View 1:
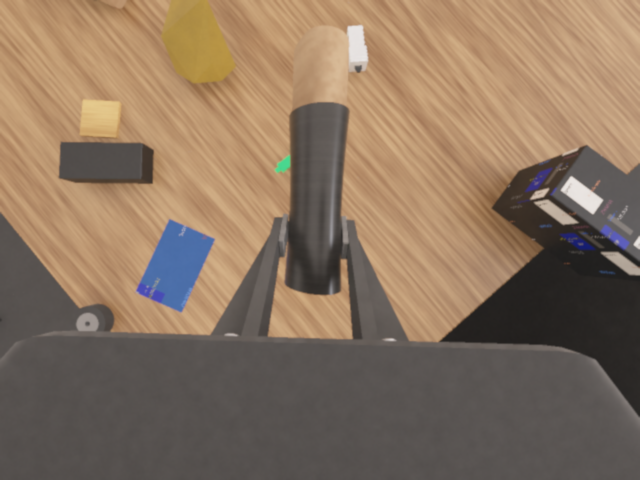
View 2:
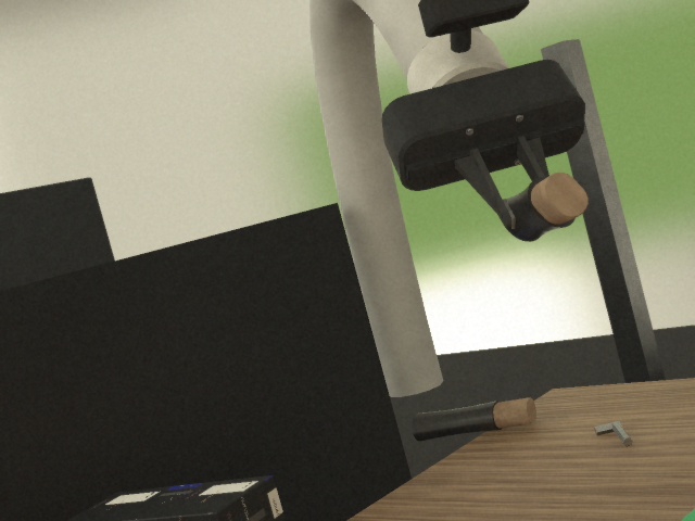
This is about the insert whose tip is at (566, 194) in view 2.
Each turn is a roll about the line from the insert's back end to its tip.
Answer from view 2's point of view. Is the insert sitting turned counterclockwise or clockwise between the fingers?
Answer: counterclockwise
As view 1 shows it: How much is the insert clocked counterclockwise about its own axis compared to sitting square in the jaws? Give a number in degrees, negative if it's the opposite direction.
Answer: -27.2
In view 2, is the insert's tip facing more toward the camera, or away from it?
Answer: toward
